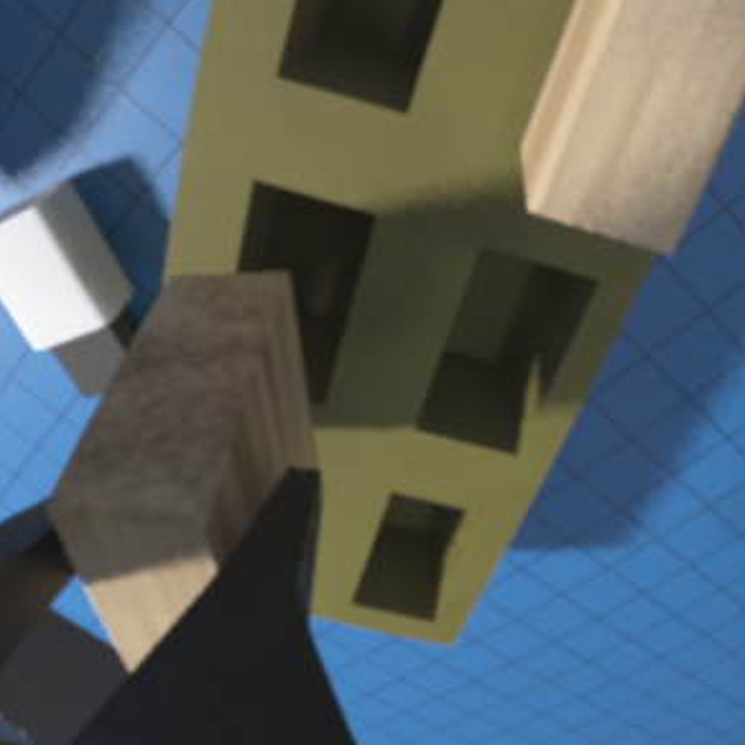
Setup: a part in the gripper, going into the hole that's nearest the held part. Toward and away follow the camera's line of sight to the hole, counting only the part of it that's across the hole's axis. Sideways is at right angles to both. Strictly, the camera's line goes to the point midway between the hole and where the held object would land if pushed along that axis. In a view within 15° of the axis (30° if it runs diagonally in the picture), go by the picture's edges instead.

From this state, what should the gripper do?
Swing the part's back end 2° left, pivoting on its leading end. Twist it 18° clockwise, as seen from its back end. Shift the part 1.7 mm right and 11.4 mm closer to the camera. Then guide it straight in.

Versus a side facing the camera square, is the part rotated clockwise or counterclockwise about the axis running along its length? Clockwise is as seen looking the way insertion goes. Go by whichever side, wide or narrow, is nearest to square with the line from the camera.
counterclockwise
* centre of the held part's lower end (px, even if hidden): (249, 373)
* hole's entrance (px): (290, 301)
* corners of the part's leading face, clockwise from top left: (180, 277), (285, 274), (313, 456), (221, 455)
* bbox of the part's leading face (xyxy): [180, 274, 313, 456]
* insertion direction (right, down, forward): [0.00, -0.51, 0.86]
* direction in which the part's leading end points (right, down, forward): [-0.05, -0.50, 0.87]
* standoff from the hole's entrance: 6.8 mm
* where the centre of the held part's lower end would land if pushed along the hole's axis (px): (259, 349)
